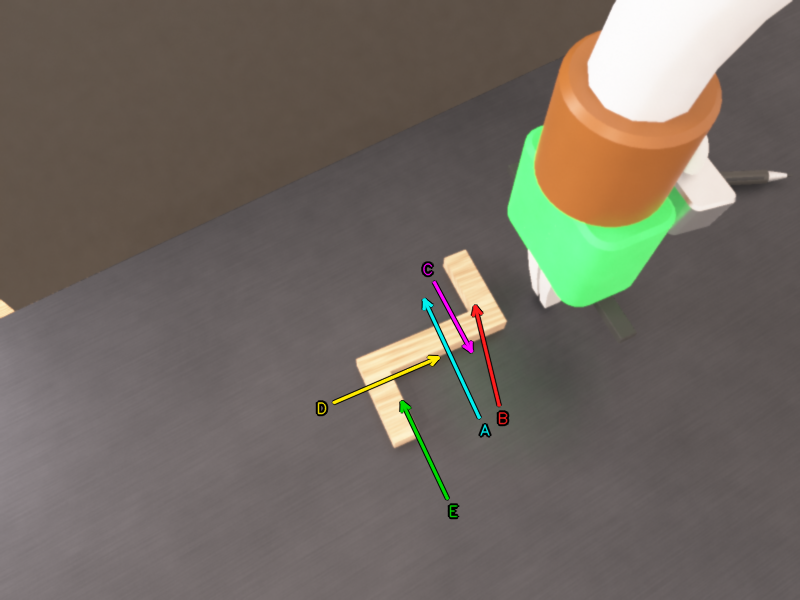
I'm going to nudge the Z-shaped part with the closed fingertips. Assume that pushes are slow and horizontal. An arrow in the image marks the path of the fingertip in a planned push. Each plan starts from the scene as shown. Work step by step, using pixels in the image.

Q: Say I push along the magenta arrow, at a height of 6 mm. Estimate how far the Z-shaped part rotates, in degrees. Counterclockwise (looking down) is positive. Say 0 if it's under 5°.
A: Center of mass: (431, 343)
Path: (434, 282) to (471, 351)
Looking along the push, its line passes 19 mm left of the center of mass.
Pushing on the left turns it clockwise.
Answer: -27

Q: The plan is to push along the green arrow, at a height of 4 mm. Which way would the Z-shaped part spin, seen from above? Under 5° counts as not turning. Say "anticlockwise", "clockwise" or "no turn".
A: Center of mass: (431, 343)
Path: (447, 498) to (402, 402)
Looking along the push, its line passes 32 mm left of the center of mass.
Pushing on the left turns it clockwise.
Answer: clockwise
